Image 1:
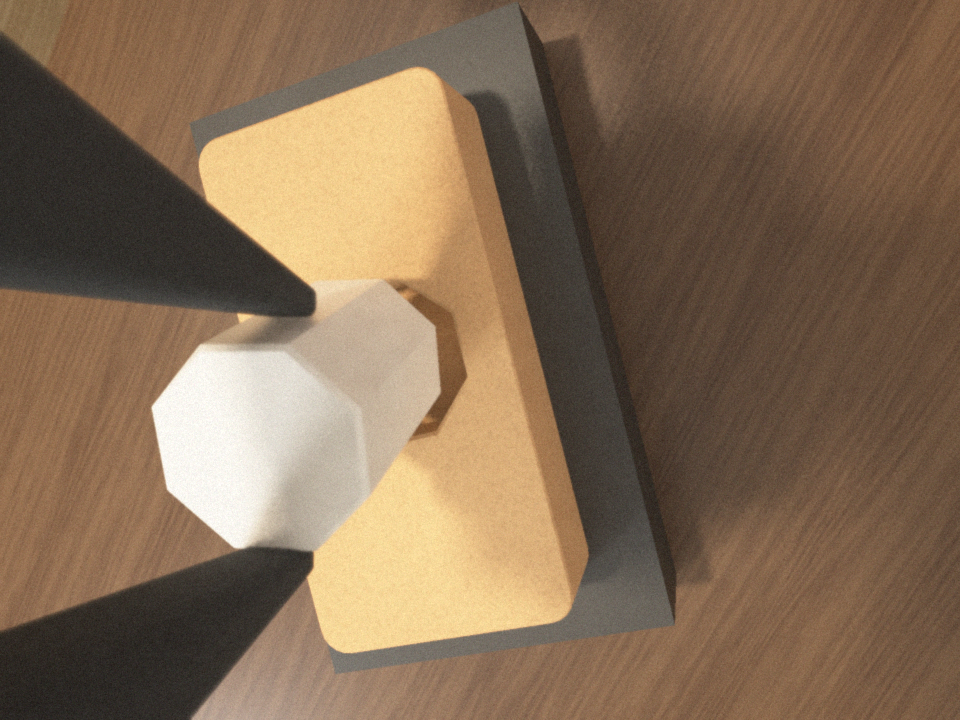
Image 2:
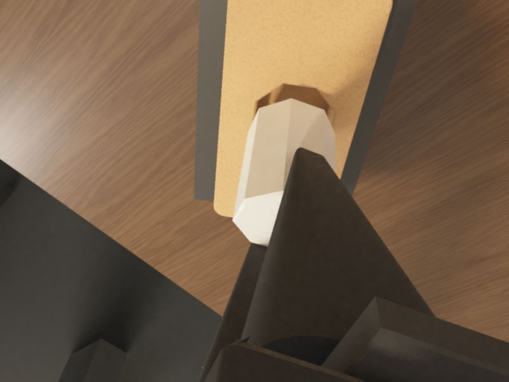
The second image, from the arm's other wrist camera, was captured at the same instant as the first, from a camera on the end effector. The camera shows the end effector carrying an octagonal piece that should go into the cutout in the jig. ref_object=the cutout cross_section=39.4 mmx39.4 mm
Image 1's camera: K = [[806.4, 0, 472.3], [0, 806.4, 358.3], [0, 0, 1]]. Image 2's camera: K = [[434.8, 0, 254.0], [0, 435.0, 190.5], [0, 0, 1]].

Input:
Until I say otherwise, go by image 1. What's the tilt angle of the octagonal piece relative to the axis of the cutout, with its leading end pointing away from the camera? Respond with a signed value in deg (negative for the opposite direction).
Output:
0
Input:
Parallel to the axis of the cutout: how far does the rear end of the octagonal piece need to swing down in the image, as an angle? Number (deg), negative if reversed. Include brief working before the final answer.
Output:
Leading end at [359, 359]
50 mm back along its center line: [270, 441]
If it were straight, that would be at [250, 385]
The difference has a component of 59.0 px down in the image
At about 5.59 px/mm, that's 59.0 / 5.59 = 10.6 mm
Its rear end leans asin(10.6 / 50) = 12° that way, so its leading end points up in the image
So: -12
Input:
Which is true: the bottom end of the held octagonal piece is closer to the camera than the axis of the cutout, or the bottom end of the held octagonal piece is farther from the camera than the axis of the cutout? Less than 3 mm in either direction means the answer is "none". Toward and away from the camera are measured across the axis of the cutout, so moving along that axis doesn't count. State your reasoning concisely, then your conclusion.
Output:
Image 1: leading end at [359, 359], cutout at [386, 363]
Image 2: leading end at [291, 131], cutout at [293, 122]
Let g be the gap along the axis, d the offset away from image 1's camera, and s the offset downward in image 1
s ≈ -2.6 mm
In image 1 it looks 5.8 mm out along the axis: 0.37 g + 0.93 d + 0.02 s = 5.8
In image 2 it looks 4.6 mm out along the axis: 0.5 g - 0.1 d + 0.86 s = 4.6
Solving: g = 13.8 mm, d = 0.8 mm
So: none
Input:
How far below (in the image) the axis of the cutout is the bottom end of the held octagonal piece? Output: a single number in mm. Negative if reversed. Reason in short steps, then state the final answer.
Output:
Leading end at [359, 359], cutout at [386, 363]
Gap along the axis ≈ 13.9 mm
Pushed straight in, it lands at [381, 354]
Its miss has a component of 10.3 px up in the image
Scale that way ≈ 3.94 px/mm
Offset = 10.3 / 3.94 = 2.6 mm
So: -2.6
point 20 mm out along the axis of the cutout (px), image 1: [355, 372]
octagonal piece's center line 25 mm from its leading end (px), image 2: [288, 169]
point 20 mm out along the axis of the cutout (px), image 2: [291, 143]
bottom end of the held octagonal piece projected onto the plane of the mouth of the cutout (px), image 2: [292, 117]
